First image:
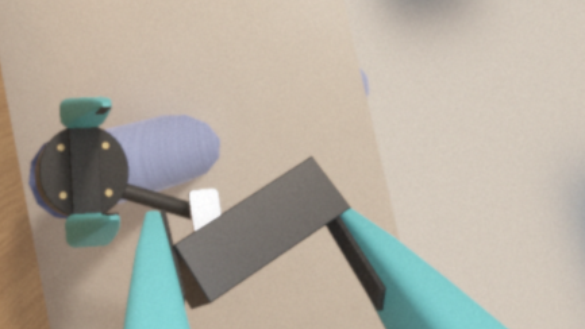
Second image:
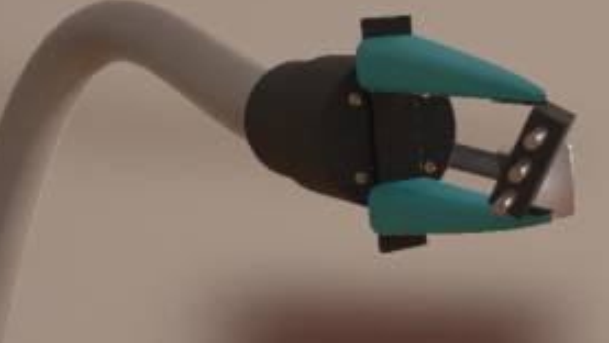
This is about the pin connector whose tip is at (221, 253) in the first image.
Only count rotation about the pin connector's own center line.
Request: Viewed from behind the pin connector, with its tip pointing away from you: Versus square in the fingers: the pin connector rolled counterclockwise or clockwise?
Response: Counterclockwise

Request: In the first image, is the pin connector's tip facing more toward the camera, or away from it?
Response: Away

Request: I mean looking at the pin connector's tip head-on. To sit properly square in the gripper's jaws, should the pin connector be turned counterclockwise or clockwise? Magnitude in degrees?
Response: Counterclockwise, 29°

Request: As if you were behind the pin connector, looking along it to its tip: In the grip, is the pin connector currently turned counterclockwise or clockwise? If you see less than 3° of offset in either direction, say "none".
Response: Counterclockwise

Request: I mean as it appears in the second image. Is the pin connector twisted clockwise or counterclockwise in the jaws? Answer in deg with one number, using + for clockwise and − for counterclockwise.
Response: 29
